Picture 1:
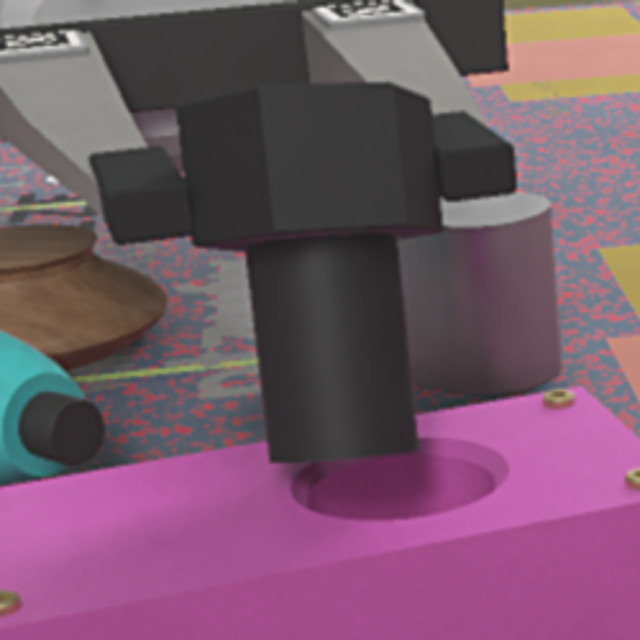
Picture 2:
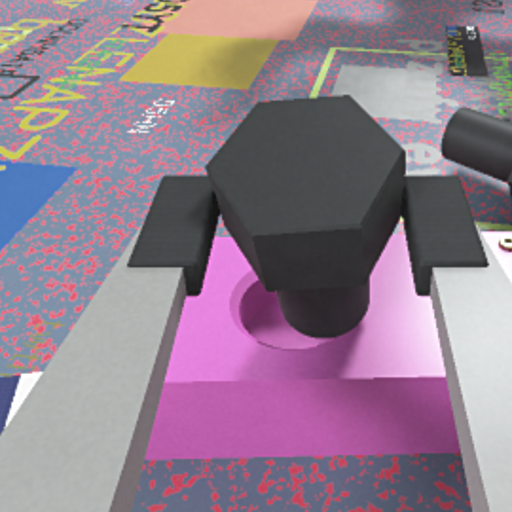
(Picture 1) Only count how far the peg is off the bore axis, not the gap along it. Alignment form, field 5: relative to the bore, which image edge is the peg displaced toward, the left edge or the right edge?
Left edge
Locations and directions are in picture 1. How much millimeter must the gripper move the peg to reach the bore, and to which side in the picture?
7.1 mm to the right
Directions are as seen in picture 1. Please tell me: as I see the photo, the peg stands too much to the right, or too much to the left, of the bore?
Too much to the left
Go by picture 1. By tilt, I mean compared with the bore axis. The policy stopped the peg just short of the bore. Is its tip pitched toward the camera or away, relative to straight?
Its tip is pitched toward the camera.
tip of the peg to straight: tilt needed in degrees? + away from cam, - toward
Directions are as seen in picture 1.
+19°
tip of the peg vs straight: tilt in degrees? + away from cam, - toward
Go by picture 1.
-19°
